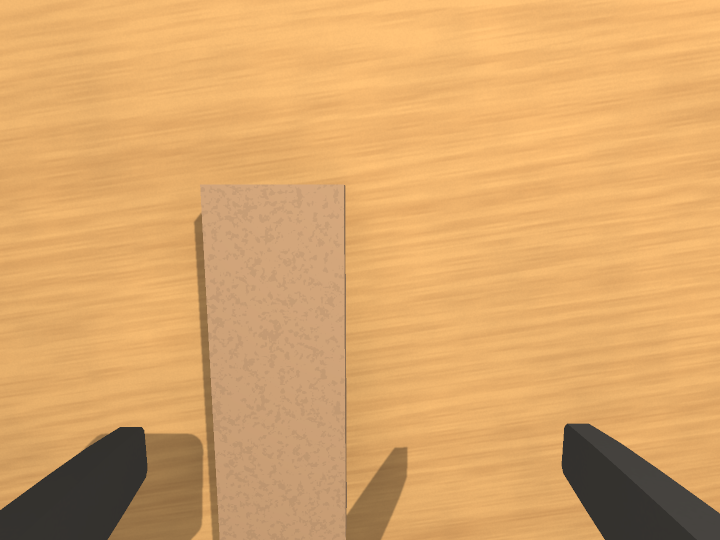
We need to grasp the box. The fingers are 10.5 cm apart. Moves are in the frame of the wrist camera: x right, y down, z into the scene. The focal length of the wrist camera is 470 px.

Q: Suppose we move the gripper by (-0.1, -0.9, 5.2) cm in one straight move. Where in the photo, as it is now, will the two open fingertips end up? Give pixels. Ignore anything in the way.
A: (209, 370) and (499, 368)

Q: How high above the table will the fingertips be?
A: 3.9 cm

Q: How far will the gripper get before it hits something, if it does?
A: All the way

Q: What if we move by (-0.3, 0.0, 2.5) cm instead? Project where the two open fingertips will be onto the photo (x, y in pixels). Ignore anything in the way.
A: (174, 418) and (519, 415)

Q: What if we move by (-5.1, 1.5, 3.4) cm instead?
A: (35, 456) and (360, 453)

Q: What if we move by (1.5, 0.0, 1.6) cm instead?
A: (223, 428) and (591, 425)
